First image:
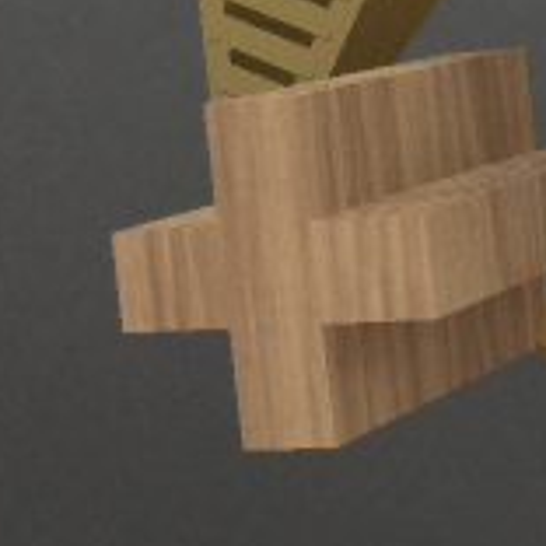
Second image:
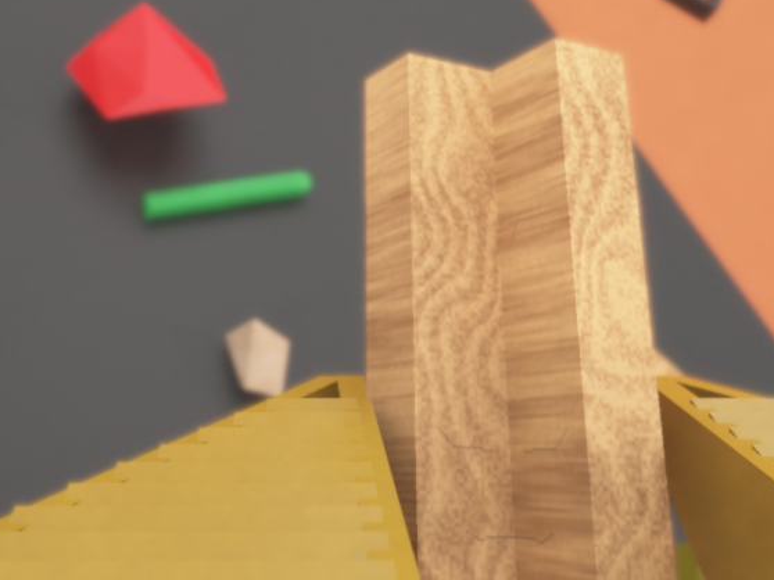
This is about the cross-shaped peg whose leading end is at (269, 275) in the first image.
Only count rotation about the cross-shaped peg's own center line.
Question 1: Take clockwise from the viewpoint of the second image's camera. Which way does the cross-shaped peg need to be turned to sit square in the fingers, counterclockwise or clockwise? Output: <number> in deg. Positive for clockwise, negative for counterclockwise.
-26.1
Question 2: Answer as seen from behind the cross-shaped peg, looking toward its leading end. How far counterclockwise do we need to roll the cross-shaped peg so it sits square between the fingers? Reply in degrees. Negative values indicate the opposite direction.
+26.1
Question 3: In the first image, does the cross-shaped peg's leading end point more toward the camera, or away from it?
toward
